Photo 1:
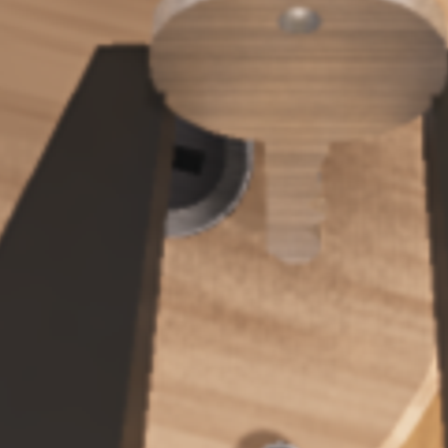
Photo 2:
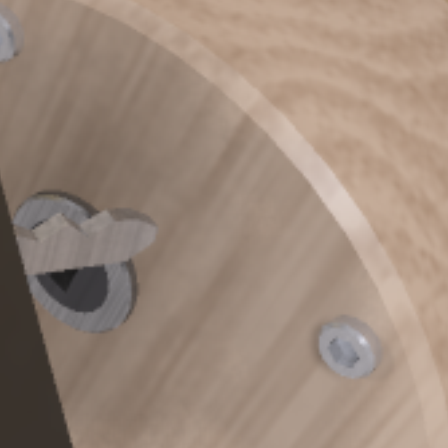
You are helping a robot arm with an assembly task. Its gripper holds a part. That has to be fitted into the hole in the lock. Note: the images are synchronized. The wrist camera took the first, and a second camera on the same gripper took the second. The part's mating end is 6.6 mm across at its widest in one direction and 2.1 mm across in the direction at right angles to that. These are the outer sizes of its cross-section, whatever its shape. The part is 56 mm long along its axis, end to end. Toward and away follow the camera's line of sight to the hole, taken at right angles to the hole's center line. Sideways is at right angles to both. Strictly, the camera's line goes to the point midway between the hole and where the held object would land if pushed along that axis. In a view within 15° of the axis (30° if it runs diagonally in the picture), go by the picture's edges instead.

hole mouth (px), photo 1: (172, 156)
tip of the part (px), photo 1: (296, 255)
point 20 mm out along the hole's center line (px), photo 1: (137, 142)
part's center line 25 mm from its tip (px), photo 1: (298, 147)
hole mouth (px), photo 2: (67, 266)
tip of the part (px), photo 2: (151, 228)
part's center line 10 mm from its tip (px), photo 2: (70, 239)
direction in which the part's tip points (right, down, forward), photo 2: [0.91, -0.10, 0.40]
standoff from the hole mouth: 2.1 mm
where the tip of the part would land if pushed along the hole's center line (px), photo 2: (163, 220)
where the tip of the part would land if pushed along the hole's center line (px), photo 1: (298, 255)
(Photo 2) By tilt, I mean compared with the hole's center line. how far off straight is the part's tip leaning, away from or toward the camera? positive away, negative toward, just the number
-8°
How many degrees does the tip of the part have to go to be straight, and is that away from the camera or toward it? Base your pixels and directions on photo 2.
8°, away from the camera
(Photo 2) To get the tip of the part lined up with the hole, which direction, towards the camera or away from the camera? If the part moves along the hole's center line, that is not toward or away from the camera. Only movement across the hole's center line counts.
away
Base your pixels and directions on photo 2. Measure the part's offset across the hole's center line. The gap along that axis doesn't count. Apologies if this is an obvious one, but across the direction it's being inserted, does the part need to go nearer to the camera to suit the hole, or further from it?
further
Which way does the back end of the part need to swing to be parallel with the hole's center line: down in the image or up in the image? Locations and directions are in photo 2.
down
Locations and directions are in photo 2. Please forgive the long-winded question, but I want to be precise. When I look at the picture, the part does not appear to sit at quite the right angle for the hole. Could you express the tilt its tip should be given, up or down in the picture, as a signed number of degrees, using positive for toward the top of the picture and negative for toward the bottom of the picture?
+24°
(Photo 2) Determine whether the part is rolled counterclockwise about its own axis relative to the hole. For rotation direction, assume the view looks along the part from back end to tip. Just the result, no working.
yes
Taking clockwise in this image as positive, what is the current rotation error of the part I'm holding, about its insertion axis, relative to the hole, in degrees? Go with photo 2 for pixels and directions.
-15°
